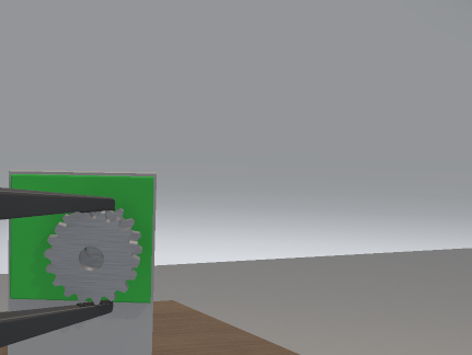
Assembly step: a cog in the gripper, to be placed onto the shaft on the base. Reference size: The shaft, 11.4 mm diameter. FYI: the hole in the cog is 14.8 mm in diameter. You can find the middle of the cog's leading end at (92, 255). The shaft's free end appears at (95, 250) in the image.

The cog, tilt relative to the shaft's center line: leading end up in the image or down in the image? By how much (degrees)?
up, 4°
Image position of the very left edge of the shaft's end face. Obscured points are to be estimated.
(88, 250)
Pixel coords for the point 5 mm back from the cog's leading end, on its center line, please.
(91, 257)
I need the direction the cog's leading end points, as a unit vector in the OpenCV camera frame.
[0.20, -0.21, 0.96]
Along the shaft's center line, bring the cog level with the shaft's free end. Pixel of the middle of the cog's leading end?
(94, 250)
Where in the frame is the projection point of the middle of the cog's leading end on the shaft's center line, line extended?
(94, 255)
